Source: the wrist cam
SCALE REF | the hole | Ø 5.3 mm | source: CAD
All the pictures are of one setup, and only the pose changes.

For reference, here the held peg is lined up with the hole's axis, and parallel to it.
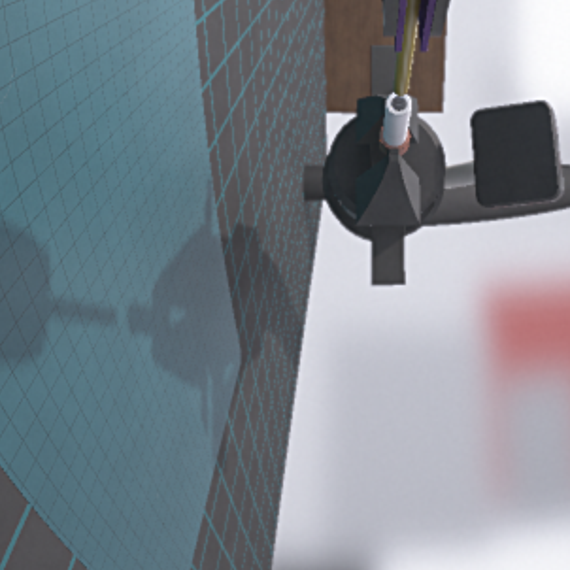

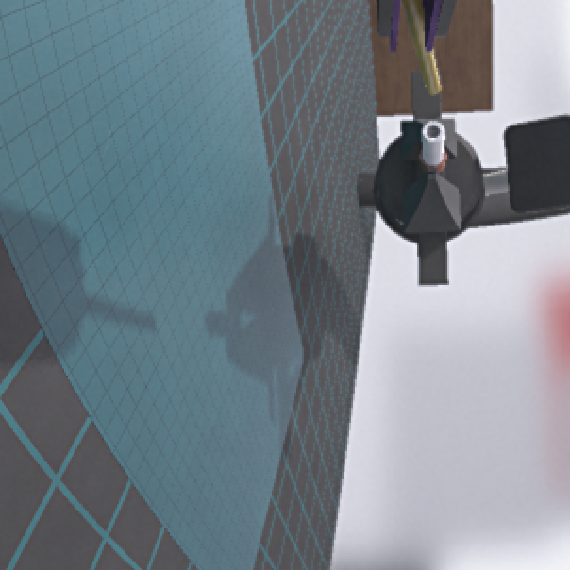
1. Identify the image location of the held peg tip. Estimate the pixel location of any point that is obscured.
[433, 89]
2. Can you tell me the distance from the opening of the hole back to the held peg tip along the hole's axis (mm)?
44.9 mm

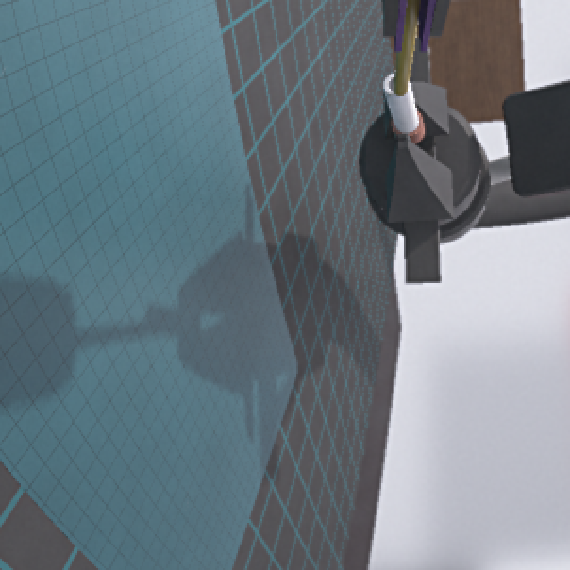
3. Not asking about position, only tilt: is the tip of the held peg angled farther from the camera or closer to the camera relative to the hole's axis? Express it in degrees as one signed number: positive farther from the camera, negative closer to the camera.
4
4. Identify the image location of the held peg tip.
[400, 90]
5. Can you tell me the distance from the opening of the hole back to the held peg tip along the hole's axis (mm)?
0.6 mm

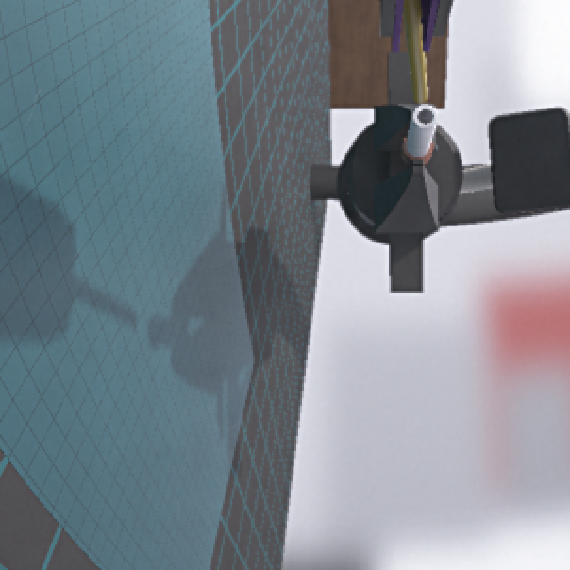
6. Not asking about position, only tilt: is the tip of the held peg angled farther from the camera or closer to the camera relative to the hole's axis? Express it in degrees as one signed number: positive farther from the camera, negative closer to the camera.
-2
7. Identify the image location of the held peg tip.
[420, 97]
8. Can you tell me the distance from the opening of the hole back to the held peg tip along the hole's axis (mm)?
11.5 mm

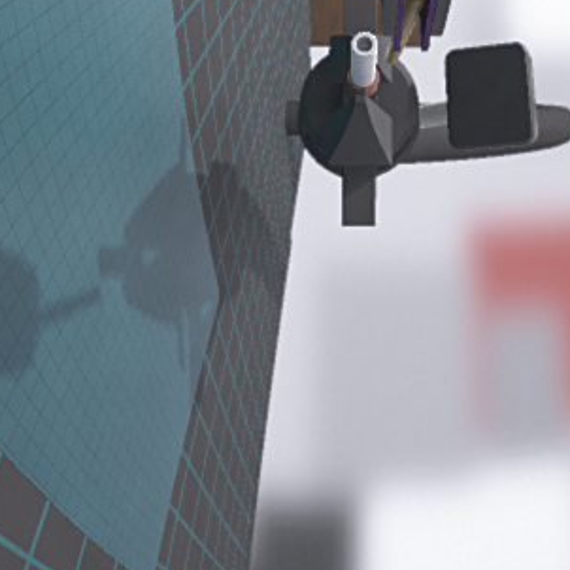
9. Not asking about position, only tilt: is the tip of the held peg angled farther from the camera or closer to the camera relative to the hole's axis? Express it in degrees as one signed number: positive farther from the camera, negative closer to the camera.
8
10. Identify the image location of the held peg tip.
[391, 57]
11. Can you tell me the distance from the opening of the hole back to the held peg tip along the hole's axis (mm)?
0.4 mm

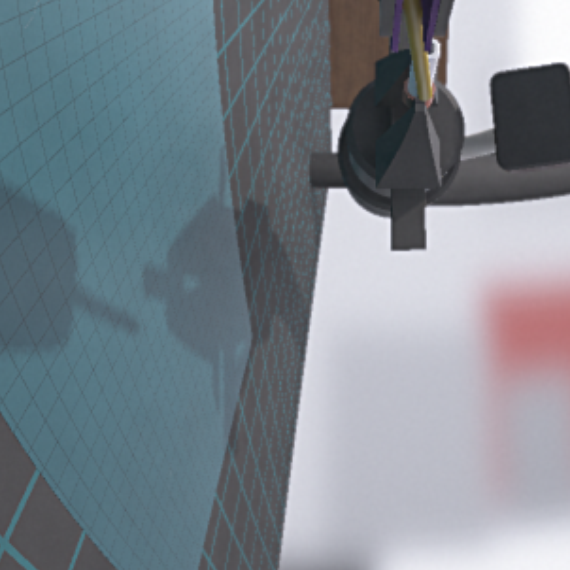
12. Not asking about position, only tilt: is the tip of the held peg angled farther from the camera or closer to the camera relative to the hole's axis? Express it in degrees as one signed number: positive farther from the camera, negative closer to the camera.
-1
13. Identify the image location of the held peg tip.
[425, 95]
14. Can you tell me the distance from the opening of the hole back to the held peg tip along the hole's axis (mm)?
0.4 mm

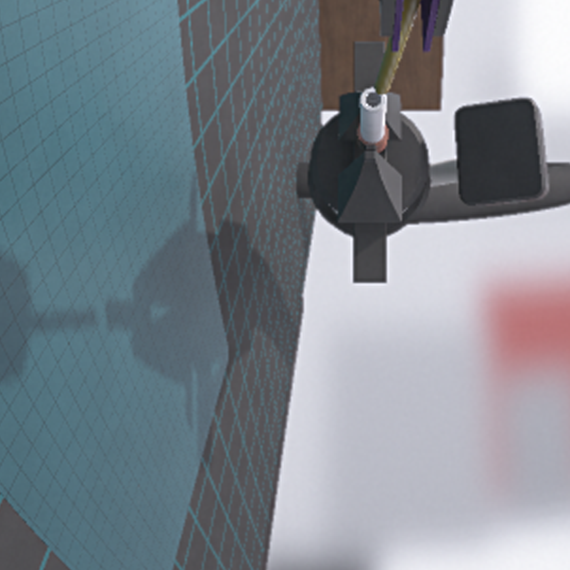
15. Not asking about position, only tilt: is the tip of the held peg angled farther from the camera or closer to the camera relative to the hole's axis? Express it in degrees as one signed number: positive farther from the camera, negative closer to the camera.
0
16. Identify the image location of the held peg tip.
[381, 89]
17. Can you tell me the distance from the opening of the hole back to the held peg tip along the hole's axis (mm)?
8.7 mm

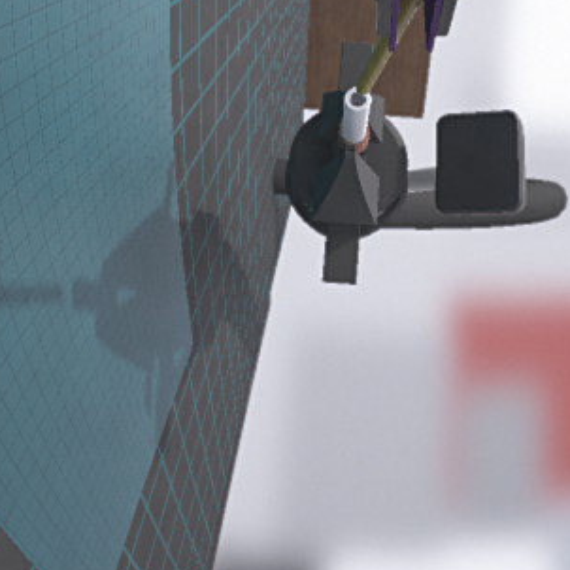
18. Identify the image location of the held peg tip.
[362, 88]
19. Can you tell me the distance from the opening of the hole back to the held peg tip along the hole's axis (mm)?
8.8 mm
